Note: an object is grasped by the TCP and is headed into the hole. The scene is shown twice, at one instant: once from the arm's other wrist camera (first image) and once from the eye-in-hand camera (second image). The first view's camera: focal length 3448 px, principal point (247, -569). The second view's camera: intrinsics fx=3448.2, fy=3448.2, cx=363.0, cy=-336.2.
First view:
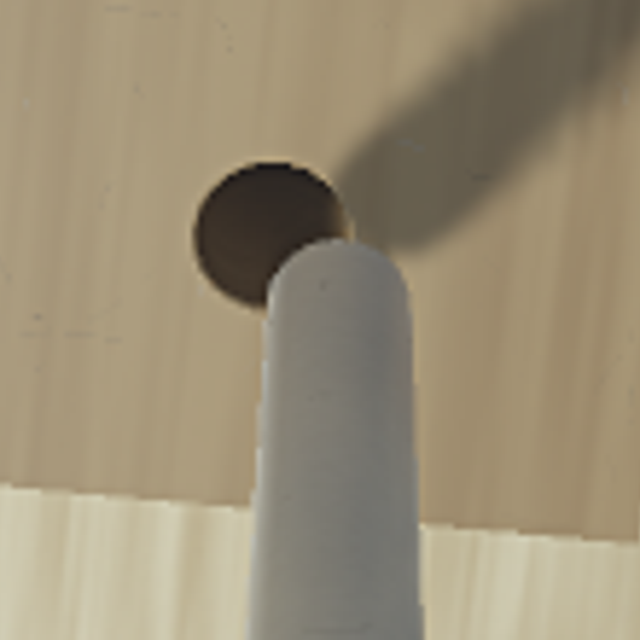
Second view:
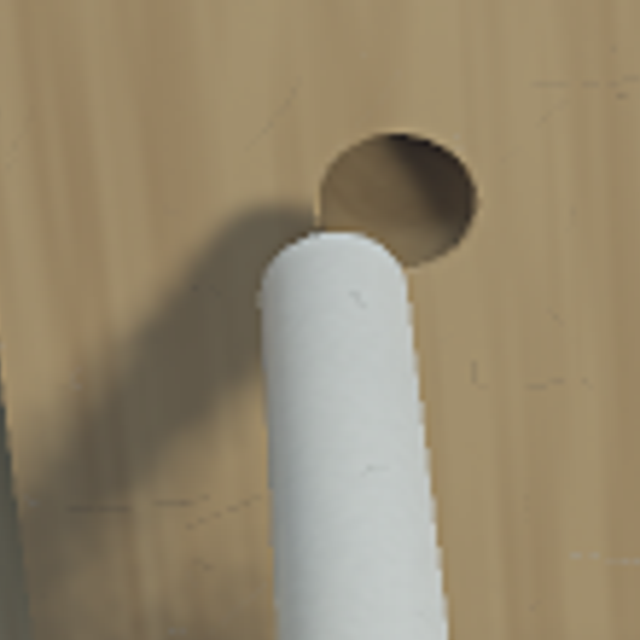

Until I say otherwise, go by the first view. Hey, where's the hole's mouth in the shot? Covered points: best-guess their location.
(272, 236)

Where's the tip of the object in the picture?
(339, 308)

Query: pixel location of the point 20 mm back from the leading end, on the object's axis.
(336, 474)

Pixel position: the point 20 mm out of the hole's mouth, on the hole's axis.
(283, 392)

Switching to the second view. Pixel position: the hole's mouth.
(396, 204)

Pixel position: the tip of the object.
(333, 295)

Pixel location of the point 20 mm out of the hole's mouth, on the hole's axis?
(400, 423)

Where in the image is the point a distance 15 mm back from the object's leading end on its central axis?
(348, 473)

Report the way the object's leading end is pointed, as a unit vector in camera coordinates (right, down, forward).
[-0.06, -0.39, 0.92]

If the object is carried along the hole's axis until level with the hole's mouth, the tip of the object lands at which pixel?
(334, 205)

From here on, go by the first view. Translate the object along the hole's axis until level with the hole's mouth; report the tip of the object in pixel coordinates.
(331, 244)

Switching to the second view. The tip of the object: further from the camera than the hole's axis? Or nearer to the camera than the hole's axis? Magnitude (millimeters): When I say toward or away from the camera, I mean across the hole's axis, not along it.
further, 0.1 mm

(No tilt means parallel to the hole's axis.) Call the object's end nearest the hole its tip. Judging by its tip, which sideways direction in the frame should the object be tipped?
Right

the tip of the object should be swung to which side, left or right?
right

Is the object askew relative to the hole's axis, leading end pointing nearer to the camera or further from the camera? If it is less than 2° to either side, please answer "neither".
neither
